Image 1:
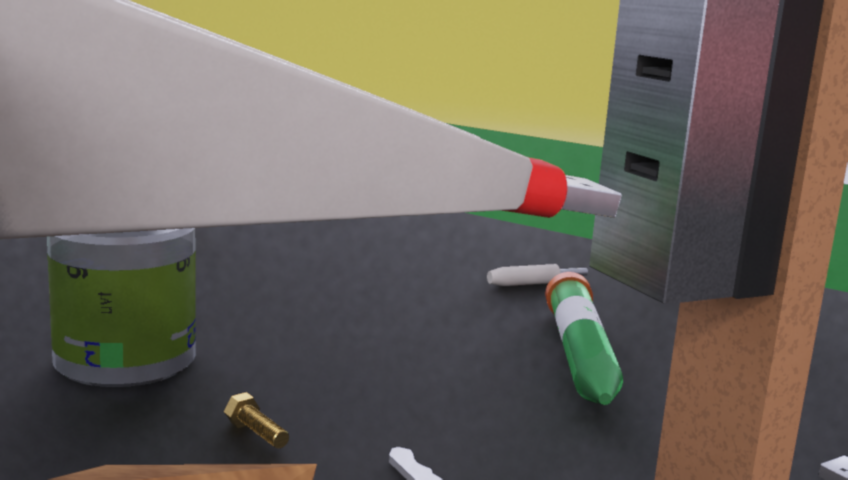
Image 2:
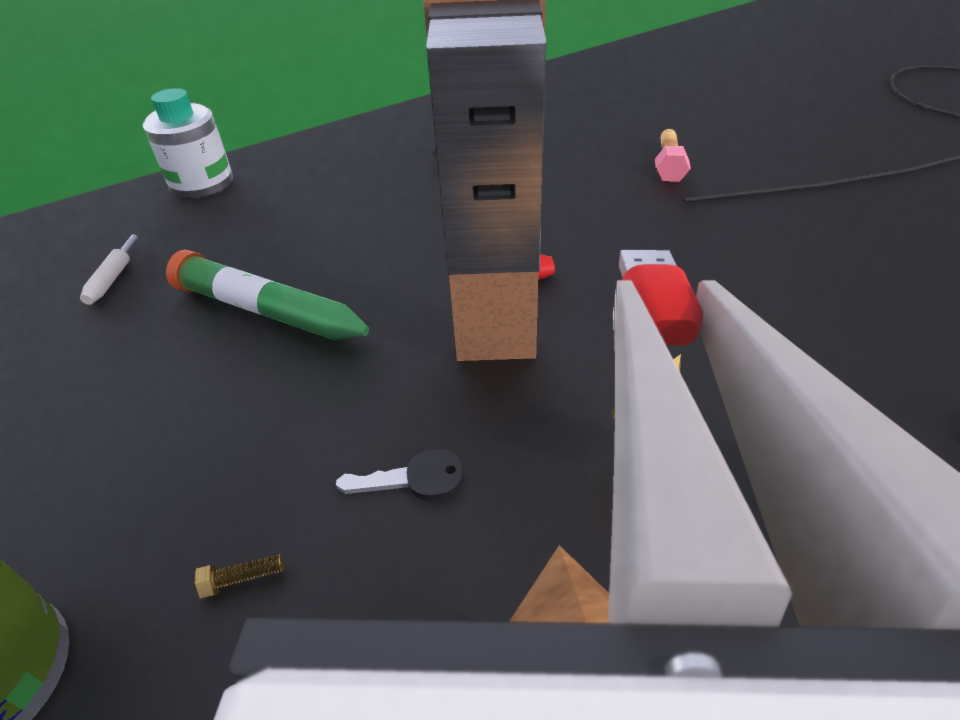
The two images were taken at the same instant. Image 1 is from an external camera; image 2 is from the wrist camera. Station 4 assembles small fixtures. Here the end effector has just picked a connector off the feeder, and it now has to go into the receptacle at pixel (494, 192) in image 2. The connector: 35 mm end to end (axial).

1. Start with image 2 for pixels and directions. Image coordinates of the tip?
(643, 258)

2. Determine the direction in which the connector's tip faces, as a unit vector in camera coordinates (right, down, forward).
[0.03, -0.57, 0.82]

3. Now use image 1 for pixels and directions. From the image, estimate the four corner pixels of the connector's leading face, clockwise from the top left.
(585, 178), (622, 194), (615, 218), (579, 201)

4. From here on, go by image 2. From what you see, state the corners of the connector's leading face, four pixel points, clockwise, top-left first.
(620, 249), (669, 249), (666, 266), (618, 266)

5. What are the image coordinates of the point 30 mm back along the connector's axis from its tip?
(668, 320)

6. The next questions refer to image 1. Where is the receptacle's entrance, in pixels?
(641, 166)

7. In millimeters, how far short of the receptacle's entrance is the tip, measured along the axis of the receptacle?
38.2 mm

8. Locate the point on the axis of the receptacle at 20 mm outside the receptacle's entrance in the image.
(570, 168)

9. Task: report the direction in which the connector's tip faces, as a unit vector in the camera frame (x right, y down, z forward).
[0.89, 0.12, 0.43]

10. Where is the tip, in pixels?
(600, 198)

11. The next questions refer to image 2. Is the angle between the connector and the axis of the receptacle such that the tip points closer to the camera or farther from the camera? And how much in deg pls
Farther, 10.2°

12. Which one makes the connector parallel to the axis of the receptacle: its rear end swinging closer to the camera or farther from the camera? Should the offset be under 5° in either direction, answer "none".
Farther

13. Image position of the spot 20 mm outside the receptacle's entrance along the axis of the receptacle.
(495, 230)

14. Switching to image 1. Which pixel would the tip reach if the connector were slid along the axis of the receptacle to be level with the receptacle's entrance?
(756, 190)

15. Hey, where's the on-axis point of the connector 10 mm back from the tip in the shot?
(555, 190)

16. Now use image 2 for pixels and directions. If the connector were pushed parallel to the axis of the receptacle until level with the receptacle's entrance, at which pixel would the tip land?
(619, 180)

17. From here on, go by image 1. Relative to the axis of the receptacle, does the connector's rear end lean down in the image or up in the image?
Up

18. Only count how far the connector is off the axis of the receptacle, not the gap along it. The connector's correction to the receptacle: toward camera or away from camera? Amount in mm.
Away from camera, 35.7 mm.
